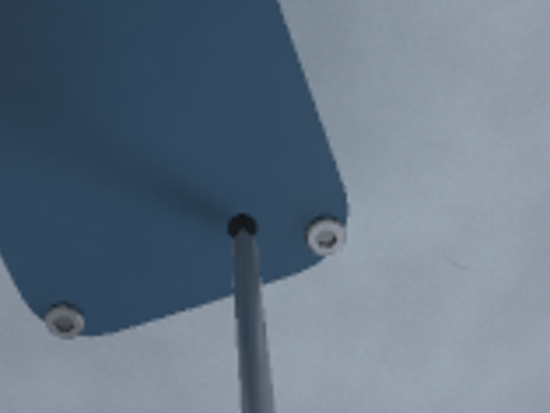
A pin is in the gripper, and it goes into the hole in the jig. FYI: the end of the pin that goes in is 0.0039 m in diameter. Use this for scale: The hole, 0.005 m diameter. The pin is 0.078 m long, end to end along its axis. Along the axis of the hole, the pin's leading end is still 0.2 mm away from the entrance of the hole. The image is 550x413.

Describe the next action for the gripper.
It's lined up and straight, so guide it straight in.

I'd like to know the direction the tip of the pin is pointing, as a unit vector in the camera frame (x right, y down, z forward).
[-0.03, -0.23, 0.97]

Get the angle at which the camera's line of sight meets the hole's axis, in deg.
25 deg

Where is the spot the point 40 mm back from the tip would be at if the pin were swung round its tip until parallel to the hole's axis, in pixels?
(256, 369)

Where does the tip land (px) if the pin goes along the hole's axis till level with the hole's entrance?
(242, 228)

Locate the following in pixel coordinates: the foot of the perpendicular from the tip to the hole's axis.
(242, 228)
